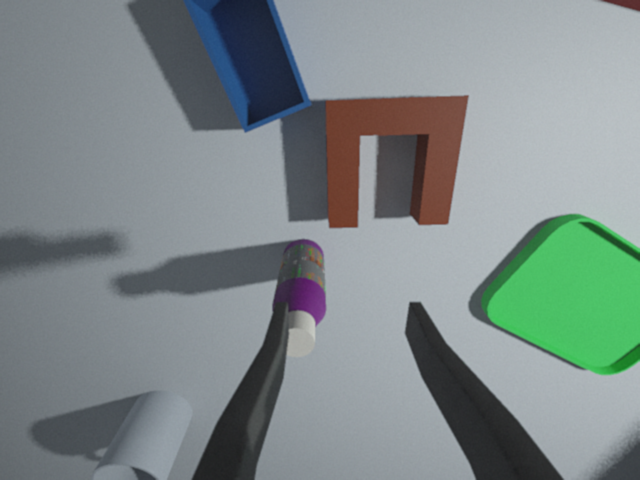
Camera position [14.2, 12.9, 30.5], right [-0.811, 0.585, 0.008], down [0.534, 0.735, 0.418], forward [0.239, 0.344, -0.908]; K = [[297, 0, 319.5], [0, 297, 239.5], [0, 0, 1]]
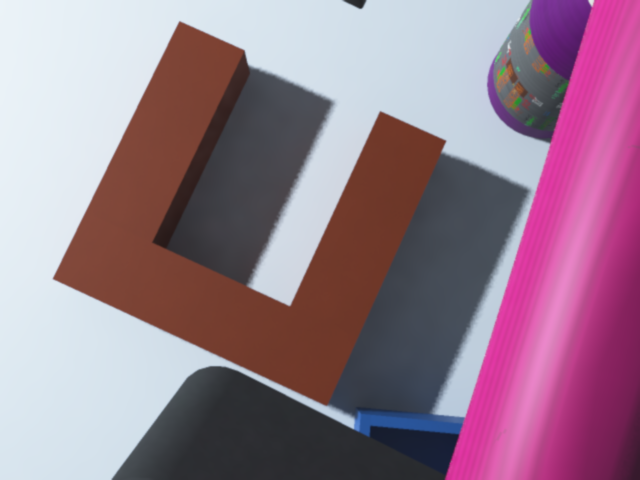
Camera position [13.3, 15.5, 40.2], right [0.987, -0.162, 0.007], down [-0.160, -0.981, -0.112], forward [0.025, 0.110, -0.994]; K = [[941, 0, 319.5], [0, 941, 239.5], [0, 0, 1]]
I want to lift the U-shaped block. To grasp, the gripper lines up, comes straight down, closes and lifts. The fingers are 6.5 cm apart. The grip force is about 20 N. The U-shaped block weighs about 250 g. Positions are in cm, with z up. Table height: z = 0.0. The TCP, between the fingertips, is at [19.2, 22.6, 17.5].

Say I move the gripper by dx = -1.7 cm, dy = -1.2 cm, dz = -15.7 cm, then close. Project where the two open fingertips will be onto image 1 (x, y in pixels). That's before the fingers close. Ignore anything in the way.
[308, 199] and [372, 199]

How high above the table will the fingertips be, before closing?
1.8 cm

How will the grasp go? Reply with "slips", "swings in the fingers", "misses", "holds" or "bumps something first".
holds
